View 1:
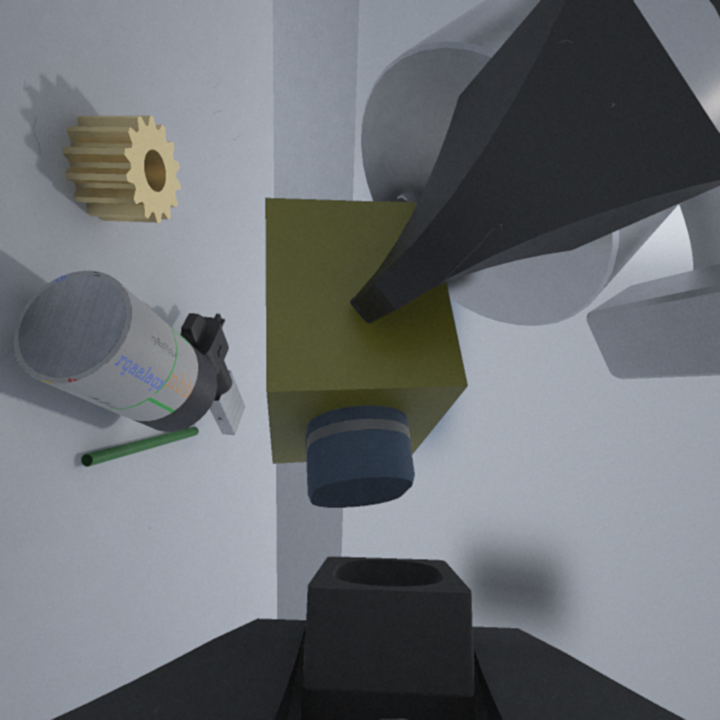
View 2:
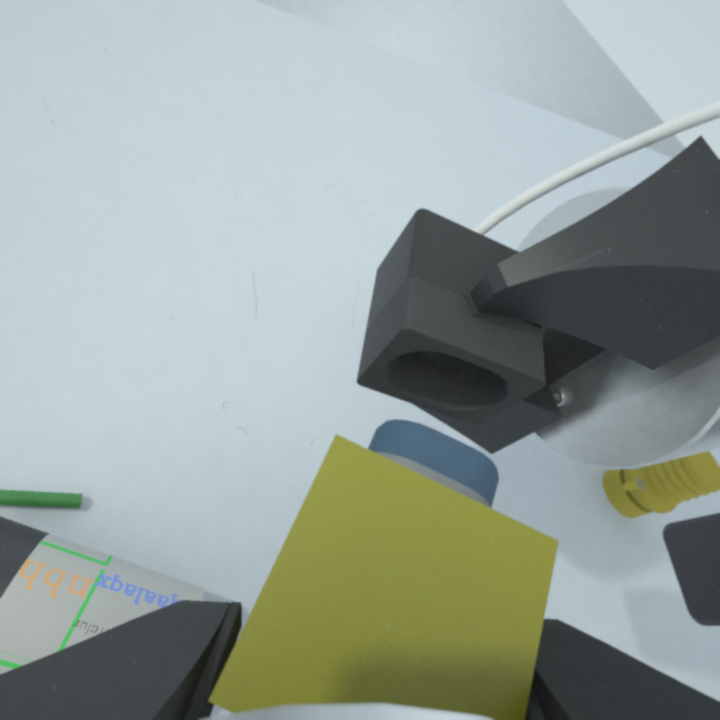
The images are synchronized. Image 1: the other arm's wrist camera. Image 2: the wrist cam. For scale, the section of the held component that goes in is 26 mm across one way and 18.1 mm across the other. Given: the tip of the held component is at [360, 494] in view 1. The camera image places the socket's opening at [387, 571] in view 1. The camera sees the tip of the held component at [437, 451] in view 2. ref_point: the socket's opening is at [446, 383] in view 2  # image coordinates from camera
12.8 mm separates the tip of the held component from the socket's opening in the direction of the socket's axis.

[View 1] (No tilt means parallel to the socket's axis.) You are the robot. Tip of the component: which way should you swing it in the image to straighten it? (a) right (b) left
b
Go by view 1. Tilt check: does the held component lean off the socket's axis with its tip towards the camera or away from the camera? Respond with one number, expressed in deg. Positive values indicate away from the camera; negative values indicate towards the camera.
-12
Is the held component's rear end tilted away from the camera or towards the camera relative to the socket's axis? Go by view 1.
Away
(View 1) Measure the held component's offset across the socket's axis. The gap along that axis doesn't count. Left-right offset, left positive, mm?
5.0 mm
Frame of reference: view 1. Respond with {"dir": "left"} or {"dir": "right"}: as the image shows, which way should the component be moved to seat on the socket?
{"dir": "right"}
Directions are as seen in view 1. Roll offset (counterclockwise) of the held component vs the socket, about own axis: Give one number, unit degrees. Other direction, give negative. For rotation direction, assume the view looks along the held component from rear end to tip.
10
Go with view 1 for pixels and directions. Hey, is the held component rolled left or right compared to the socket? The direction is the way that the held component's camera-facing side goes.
Right
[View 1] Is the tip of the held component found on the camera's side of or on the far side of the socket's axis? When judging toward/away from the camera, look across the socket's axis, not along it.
Camera's side
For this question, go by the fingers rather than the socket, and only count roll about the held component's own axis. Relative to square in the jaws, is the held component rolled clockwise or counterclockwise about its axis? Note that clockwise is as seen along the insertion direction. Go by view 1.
Clockwise
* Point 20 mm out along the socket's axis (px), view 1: [388, 454]
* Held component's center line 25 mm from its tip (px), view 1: [348, 367]
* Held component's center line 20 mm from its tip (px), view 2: [403, 547]
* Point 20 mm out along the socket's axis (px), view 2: [440, 475]
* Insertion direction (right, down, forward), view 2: [0.15, -0.82, 0.55]
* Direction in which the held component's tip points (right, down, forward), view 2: [0.39, -0.78, 0.49]
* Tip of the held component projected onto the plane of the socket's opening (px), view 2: [441, 396]
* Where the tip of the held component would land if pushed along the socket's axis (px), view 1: [358, 572]
